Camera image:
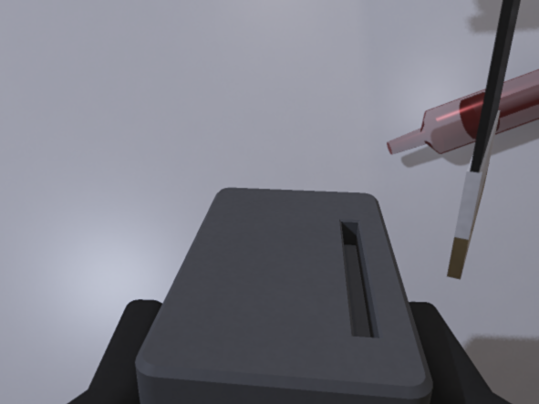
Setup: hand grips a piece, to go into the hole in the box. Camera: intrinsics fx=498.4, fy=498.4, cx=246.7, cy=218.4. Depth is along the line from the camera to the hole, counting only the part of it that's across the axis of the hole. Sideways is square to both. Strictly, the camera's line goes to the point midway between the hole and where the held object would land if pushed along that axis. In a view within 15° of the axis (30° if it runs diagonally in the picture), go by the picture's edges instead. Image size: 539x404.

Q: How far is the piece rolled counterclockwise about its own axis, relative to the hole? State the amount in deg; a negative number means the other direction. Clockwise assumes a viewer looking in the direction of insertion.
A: -21
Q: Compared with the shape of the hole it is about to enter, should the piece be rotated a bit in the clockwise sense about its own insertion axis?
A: No
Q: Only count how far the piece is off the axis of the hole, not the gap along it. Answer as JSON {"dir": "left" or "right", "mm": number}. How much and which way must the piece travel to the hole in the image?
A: {"dir": "left", "mm": 11.4}
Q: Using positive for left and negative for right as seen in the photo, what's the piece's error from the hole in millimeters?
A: -11.4 mm
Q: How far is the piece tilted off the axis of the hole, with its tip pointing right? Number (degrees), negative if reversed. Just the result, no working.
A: 0
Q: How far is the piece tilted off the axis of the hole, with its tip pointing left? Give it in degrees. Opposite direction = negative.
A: 0
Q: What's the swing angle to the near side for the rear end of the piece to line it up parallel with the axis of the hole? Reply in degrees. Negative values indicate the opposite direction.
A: 0
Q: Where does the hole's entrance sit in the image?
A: (356, 266)
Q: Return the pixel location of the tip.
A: (468, 223)
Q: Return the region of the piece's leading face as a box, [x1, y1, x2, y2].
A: [446, 185, 484, 279]
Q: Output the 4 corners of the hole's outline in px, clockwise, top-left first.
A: (341, 219), (358, 220), (379, 336), (354, 334)
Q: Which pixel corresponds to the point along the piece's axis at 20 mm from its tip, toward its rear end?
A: (507, 29)
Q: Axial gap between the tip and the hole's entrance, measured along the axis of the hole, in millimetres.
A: 6.7 mm
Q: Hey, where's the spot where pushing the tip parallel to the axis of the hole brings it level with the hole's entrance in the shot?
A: (458, 276)
